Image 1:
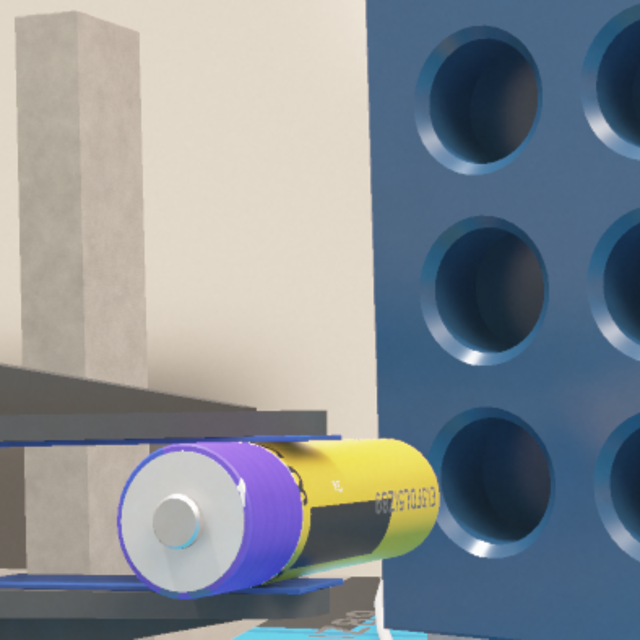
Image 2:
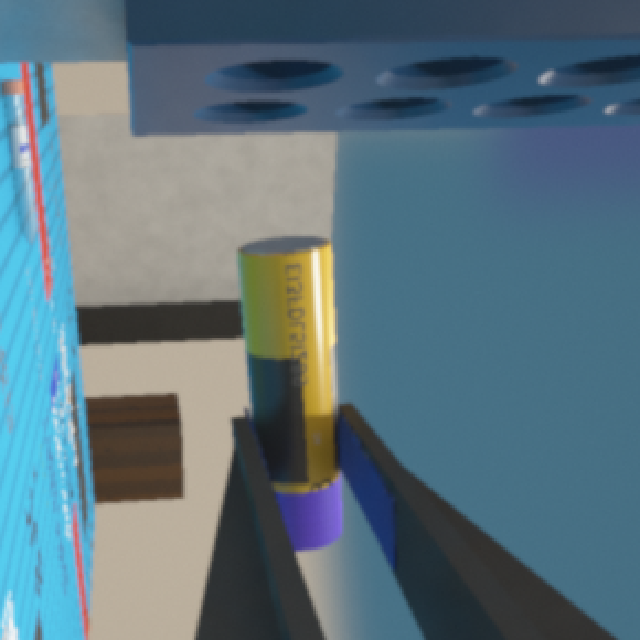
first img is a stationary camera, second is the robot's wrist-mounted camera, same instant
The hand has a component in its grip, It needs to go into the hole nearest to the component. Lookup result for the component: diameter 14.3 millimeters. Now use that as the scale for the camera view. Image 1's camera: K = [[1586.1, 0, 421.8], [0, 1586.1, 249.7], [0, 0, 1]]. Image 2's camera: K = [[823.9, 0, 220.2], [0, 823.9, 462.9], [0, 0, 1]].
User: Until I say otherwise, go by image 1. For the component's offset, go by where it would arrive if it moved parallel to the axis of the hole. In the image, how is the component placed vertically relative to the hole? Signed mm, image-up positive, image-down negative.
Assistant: +0.9 mm
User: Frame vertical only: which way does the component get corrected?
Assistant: Toward the bottom
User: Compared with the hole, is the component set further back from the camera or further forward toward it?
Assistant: Further back
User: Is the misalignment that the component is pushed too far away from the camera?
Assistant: Yes
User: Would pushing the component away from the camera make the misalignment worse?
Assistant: Yes
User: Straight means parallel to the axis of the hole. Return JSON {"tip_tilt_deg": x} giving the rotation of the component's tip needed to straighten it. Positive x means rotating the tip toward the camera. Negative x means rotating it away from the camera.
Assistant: {"tip_tilt_deg": 12}
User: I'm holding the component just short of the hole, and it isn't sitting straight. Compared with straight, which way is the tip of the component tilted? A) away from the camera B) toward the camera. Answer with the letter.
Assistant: A
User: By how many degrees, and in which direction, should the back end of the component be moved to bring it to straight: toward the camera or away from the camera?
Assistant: 12°, away from the camera
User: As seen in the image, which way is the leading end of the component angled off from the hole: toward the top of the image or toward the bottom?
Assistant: bottom
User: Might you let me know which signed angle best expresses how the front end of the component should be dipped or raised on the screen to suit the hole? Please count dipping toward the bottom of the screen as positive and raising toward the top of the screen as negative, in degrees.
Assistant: -2°
